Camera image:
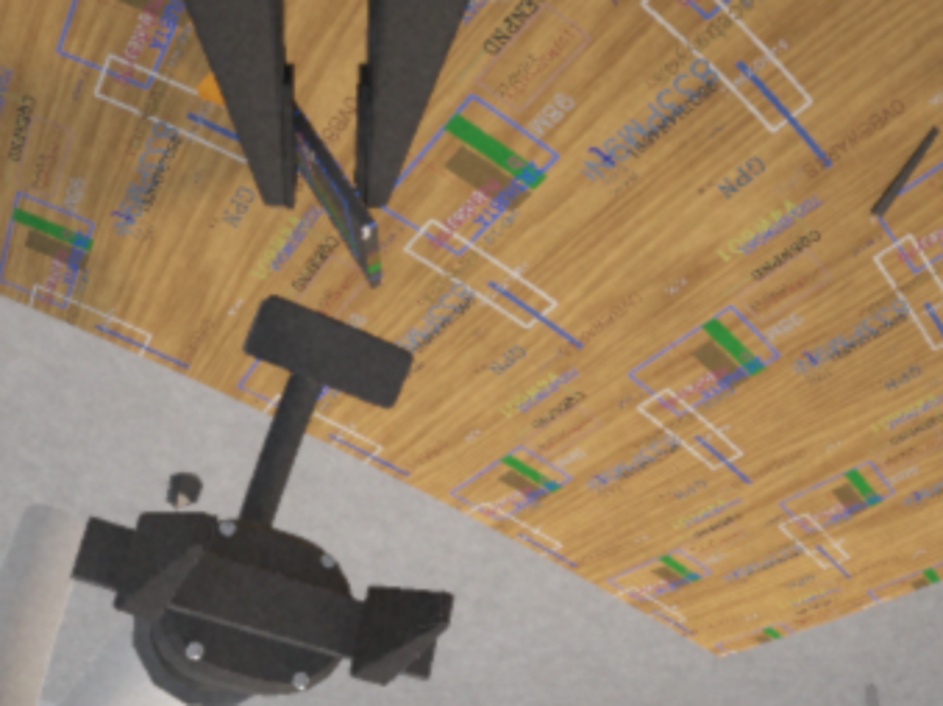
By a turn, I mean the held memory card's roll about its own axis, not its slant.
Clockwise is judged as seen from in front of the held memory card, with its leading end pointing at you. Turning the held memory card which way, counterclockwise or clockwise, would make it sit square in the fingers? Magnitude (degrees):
counterclockwise, 29.6 deg
